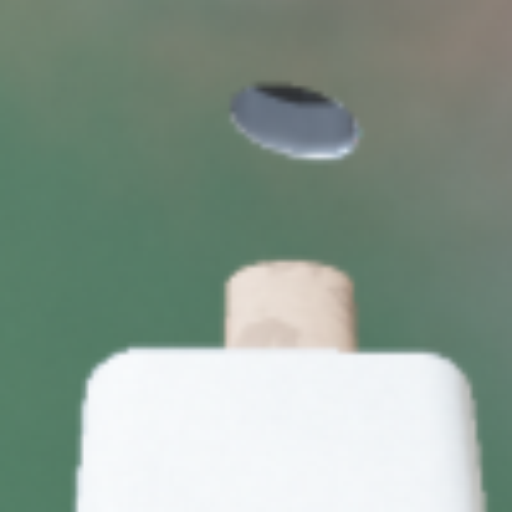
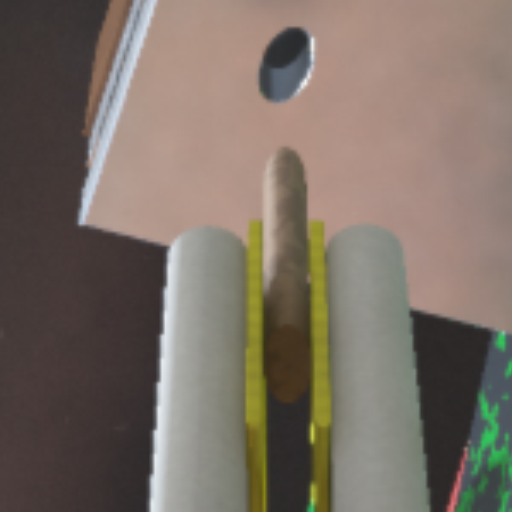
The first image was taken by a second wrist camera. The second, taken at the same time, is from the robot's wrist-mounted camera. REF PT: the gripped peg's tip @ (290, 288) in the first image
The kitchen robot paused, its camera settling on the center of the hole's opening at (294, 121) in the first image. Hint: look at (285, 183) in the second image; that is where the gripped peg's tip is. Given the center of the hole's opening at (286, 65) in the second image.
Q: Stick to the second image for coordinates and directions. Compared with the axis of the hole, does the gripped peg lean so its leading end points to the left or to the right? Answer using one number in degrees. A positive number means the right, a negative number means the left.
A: 0

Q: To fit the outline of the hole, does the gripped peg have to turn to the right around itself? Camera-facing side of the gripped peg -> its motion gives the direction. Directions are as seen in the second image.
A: yes

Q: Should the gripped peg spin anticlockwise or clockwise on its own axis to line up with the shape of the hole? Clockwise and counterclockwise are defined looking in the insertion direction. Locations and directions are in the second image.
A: clockwise

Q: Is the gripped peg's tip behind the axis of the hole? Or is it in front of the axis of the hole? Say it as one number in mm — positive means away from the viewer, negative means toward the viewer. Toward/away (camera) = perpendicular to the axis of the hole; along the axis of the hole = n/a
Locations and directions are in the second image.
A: 0.6

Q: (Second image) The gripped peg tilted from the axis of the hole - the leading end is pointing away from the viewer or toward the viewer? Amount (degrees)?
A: 0 degrees
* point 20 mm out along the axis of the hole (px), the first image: (298, 277)
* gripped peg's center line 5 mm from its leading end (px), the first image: (291, 332)
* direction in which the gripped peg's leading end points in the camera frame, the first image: [0.00, -0.40, 0.91]
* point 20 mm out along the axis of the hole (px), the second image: (287, 168)
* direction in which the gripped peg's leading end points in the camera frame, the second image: [0.00, -0.40, 0.91]
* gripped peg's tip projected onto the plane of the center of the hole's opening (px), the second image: (283, 70)
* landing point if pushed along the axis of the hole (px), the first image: (286, 118)
